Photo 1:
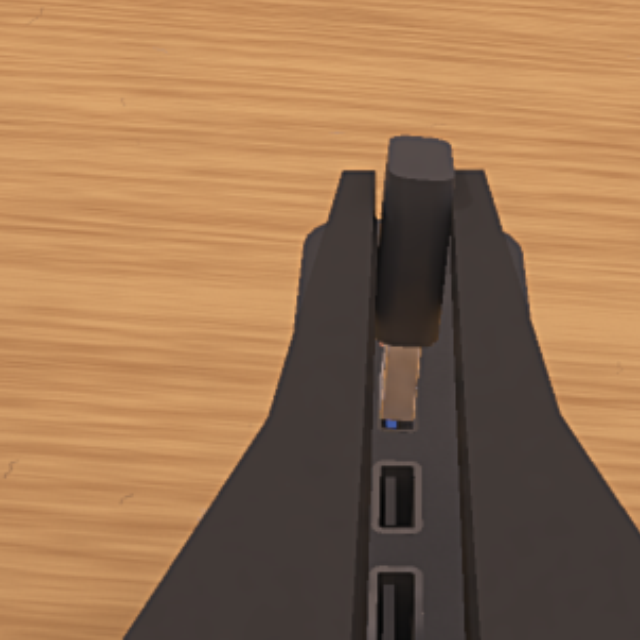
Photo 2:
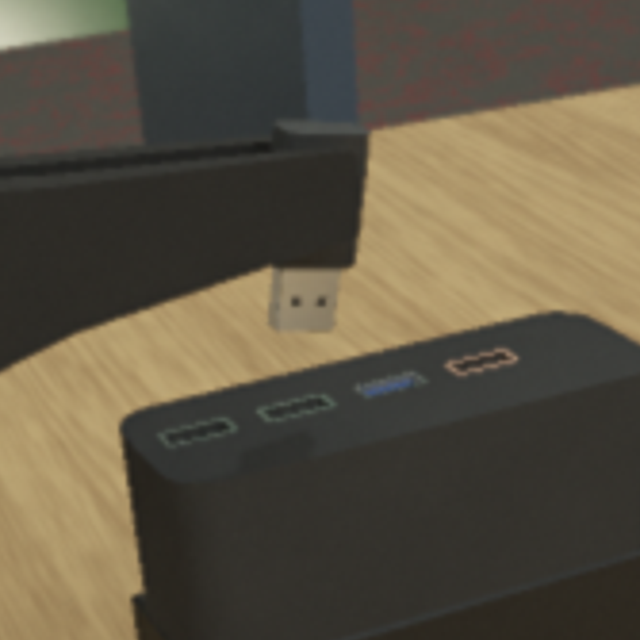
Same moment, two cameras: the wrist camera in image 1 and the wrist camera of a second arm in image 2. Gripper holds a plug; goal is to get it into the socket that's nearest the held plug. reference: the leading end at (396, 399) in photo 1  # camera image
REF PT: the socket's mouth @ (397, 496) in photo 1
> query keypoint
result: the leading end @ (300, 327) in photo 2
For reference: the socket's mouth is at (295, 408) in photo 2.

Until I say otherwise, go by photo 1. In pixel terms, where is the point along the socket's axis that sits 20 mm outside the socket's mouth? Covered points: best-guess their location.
(404, 381)

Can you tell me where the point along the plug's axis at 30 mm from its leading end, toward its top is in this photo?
(417, 194)

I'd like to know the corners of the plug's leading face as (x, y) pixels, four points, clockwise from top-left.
(380, 377), (412, 380), (413, 422), (379, 420)

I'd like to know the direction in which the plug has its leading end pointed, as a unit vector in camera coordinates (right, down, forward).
[-0.10, 0.96, 0.27]

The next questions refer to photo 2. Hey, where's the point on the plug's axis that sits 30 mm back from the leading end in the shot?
(319, 159)

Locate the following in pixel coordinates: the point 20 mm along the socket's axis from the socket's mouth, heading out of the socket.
(287, 304)

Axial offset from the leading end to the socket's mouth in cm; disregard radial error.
1.49 cm

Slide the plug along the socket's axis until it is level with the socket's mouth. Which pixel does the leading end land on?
(306, 403)

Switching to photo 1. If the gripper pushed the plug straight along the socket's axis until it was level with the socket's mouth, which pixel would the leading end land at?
(391, 483)

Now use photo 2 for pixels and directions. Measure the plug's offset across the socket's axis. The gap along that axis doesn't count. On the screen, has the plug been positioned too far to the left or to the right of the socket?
It has been positioned too far to the right.

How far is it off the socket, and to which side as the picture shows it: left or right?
2.0 mm to the right

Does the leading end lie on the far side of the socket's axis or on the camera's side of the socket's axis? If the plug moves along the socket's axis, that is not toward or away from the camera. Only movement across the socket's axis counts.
Far side

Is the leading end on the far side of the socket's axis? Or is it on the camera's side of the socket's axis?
Far side

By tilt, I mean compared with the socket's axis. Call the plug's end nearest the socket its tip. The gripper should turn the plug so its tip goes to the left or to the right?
So the tip goes to the right.

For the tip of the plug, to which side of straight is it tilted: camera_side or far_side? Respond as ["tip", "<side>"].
["tip", "camera_side"]

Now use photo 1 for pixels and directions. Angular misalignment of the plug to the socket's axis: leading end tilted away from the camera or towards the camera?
Towards

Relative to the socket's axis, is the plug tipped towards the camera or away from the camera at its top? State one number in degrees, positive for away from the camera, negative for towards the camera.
11
